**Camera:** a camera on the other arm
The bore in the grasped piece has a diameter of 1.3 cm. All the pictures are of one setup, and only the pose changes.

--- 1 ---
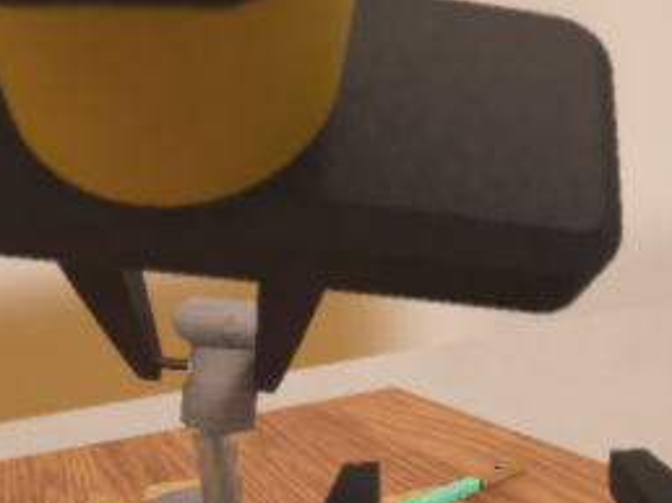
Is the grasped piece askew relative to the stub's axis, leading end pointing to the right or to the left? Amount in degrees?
13° left
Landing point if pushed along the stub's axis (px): [218, 432]

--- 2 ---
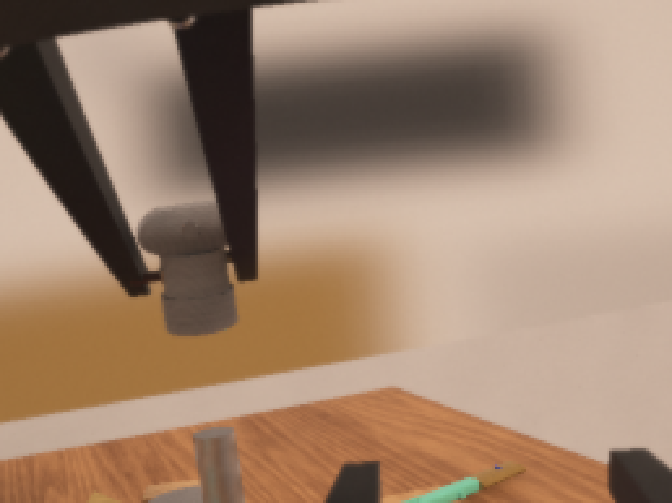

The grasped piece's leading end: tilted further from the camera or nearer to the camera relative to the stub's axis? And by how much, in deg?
9° further
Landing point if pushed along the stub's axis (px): [216, 423]

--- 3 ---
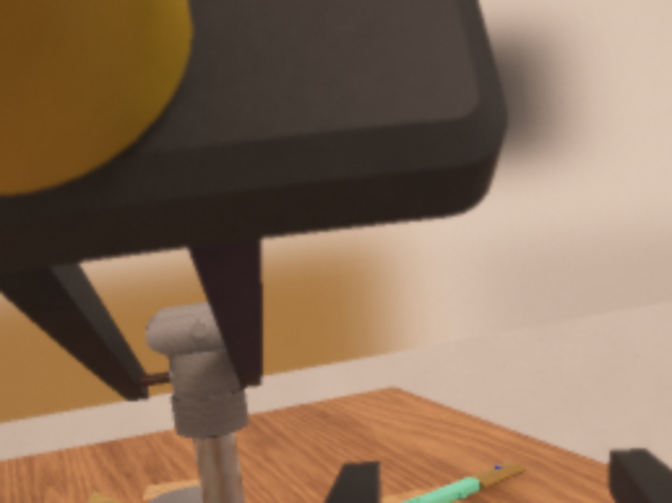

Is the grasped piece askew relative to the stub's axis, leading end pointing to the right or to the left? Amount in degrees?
0°

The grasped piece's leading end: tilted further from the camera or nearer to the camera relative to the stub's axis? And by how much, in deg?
0°
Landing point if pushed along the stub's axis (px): [213, 432]

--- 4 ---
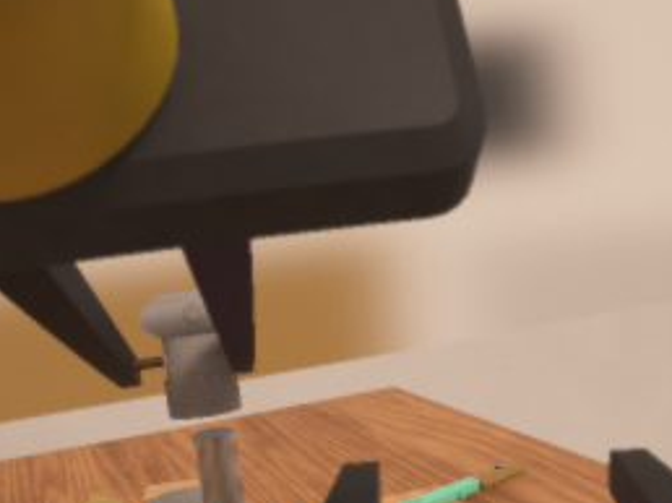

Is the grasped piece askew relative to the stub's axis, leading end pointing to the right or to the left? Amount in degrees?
0°

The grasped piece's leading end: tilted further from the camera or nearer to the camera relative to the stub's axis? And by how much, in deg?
5° nearer
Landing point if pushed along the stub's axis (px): [208, 429]

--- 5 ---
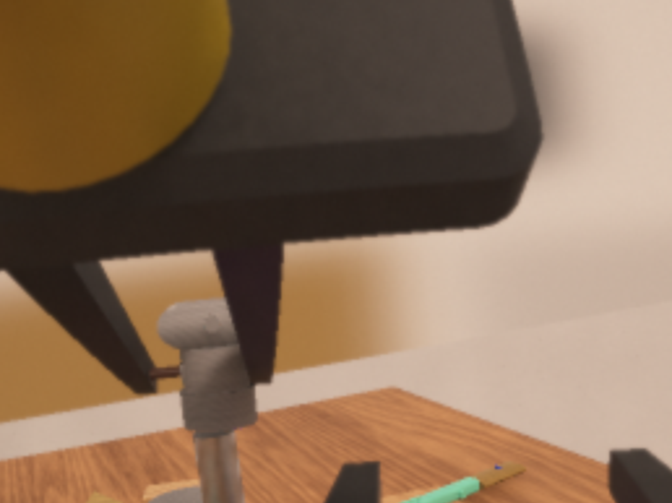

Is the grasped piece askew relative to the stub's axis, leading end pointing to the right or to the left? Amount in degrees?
2° left

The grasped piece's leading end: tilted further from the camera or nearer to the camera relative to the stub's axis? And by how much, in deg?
1° nearer
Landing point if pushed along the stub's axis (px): [222, 431]

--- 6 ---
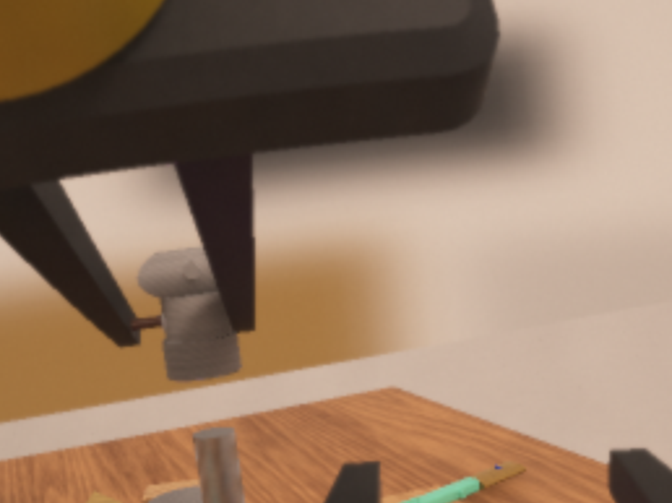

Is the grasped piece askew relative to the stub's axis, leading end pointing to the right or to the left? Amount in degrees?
0°

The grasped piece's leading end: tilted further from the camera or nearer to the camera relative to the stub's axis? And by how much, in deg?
0°
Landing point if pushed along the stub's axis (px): [213, 432]

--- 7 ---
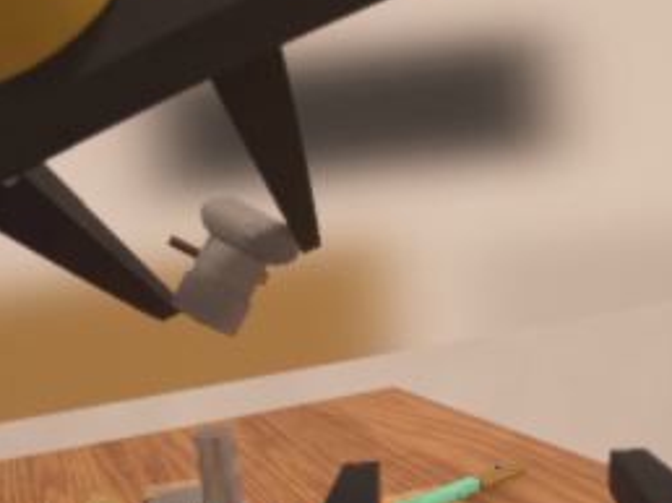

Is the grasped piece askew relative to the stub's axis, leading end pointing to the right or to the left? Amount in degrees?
35° left

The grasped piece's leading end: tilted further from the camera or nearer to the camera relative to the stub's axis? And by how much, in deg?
0°
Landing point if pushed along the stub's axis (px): [217, 425]

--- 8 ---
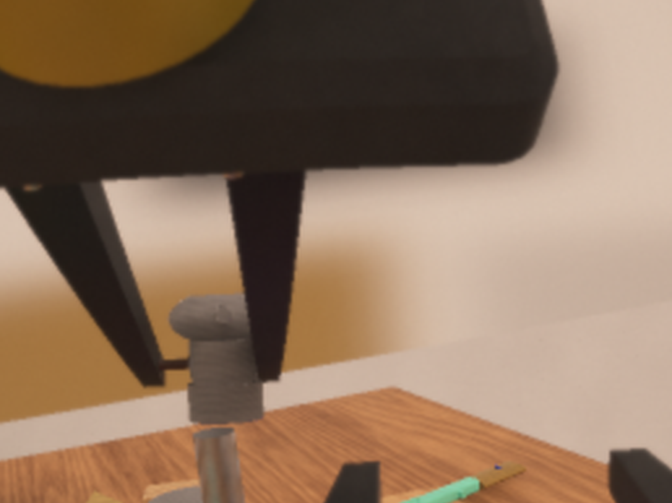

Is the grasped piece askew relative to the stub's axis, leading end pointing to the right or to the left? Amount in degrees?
5° left

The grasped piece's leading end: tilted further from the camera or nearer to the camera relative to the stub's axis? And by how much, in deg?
6° nearer
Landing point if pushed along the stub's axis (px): [228, 431]
